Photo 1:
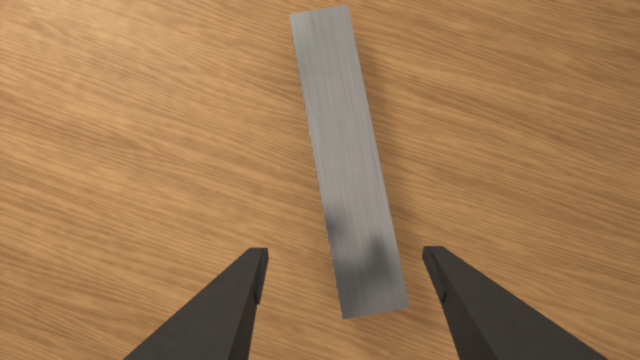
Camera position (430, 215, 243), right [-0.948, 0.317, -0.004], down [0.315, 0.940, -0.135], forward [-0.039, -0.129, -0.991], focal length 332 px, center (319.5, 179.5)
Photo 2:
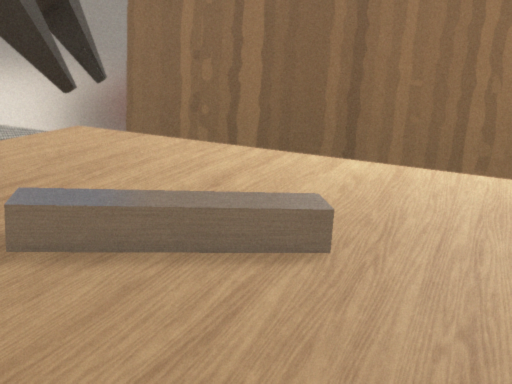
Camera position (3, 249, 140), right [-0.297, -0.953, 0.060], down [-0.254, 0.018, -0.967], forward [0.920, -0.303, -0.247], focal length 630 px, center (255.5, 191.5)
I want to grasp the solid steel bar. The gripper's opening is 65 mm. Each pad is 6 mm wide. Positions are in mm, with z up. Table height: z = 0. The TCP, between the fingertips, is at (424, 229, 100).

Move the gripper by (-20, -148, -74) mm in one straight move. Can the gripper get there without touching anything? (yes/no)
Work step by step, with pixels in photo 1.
Path of the gripper's tip: (345, 252) to (295, 29)
Height above the table: 100 mm to 26 mm
After 155 mm, a finger hits the solid steel bar at (346, 43).
Answer: no
